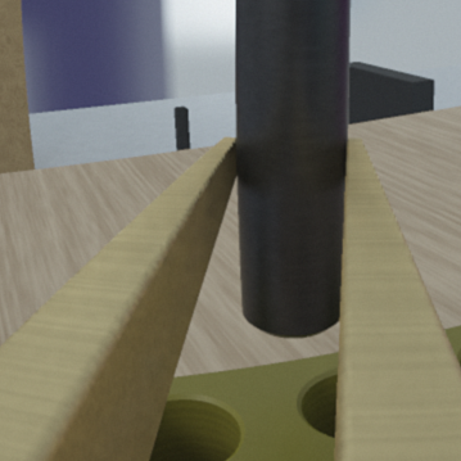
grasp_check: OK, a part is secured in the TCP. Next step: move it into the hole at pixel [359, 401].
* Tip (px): (293, 316)
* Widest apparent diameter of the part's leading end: 83 px
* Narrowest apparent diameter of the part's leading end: 42 px
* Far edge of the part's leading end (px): (294, 296)
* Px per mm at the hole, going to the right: 4.6
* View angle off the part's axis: 58.8°
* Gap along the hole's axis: 0.018 m
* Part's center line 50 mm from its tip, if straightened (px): (285, 92)
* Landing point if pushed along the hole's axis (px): (296, 381)
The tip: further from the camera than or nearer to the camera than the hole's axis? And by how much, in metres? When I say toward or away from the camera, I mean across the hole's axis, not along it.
Further, 0.008 m
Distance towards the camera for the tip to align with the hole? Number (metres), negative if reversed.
0.008
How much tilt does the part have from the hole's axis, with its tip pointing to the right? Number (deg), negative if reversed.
-1.4
